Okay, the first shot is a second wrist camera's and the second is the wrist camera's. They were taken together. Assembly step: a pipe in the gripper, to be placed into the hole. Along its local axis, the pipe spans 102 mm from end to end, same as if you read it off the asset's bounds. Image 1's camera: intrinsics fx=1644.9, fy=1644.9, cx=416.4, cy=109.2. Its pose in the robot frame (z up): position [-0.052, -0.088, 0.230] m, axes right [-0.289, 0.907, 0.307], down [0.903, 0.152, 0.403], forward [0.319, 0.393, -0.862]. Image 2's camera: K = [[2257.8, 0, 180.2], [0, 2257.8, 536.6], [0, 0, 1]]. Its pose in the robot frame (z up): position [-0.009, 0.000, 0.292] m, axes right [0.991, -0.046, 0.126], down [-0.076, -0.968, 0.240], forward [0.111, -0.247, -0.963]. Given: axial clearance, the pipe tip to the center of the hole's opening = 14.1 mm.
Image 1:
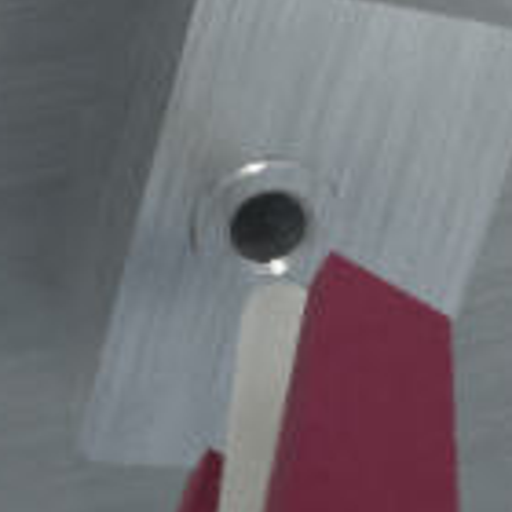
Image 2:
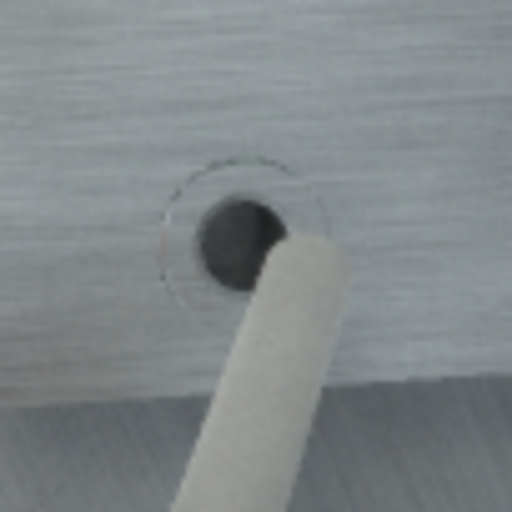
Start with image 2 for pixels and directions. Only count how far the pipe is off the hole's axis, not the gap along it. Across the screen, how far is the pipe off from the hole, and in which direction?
3.6 mm to the right
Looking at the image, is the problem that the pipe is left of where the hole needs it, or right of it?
It's right of it.
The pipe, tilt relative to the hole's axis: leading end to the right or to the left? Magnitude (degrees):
right, 18 deg
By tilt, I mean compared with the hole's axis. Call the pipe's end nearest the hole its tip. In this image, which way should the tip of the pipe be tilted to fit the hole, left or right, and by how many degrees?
Left, 18 degrees
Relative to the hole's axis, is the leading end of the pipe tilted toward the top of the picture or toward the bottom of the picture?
up
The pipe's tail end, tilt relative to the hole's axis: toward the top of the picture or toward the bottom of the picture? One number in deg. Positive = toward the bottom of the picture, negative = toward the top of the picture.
19
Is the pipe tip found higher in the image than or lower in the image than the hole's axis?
lower
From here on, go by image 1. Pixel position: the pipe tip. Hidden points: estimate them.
(281, 322)
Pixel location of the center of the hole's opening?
(270, 232)
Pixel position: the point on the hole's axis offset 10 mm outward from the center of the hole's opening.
(291, 275)
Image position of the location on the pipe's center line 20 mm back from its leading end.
(283, 353)
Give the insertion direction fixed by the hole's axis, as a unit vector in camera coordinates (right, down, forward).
[-0.31, -0.40, 0.86]
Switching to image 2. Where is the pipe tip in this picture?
(308, 275)
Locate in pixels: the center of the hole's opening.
(247, 247)
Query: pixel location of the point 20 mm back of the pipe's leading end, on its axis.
(273, 377)
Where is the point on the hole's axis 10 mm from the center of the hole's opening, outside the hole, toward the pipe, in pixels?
(263, 260)
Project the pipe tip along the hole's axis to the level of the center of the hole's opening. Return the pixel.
(282, 257)
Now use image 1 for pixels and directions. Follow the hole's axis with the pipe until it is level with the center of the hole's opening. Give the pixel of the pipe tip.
(252, 258)
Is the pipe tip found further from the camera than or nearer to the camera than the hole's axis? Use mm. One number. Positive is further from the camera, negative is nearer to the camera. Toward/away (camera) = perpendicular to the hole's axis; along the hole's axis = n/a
2.1
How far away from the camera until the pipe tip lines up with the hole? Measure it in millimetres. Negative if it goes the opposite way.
-2.1
